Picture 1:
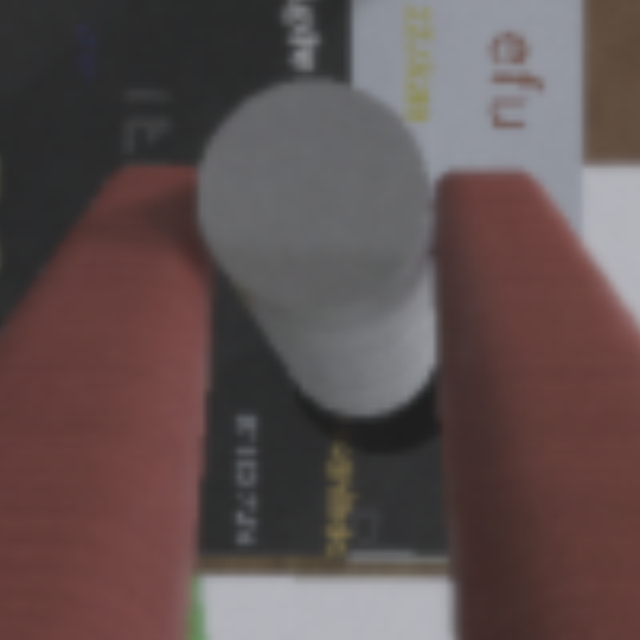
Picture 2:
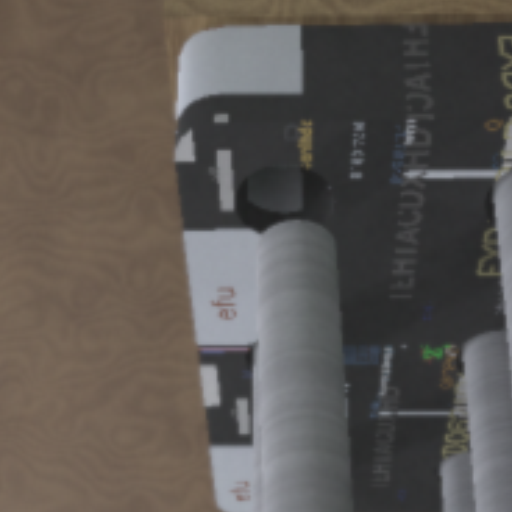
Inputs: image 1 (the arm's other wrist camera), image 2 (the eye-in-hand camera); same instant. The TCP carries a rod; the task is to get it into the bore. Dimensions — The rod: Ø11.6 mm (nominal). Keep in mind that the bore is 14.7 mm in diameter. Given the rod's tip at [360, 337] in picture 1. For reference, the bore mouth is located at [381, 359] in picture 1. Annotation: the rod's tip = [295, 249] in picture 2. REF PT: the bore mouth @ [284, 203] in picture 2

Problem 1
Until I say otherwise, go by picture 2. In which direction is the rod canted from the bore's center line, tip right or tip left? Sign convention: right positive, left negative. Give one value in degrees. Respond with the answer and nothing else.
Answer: -2
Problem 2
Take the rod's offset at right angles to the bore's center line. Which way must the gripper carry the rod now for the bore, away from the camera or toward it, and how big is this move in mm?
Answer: Toward the camera, 0.8 mm.
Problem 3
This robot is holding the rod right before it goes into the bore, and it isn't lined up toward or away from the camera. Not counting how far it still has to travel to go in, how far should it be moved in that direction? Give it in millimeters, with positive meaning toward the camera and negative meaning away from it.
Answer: +0.8 mm
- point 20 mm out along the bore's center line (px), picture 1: [382, 331]
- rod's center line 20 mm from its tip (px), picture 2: [301, 362]
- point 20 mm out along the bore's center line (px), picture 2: [285, 311]
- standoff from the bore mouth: 8.1 mm
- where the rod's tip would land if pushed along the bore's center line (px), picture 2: [295, 207]
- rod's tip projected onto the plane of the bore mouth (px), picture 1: [361, 348]
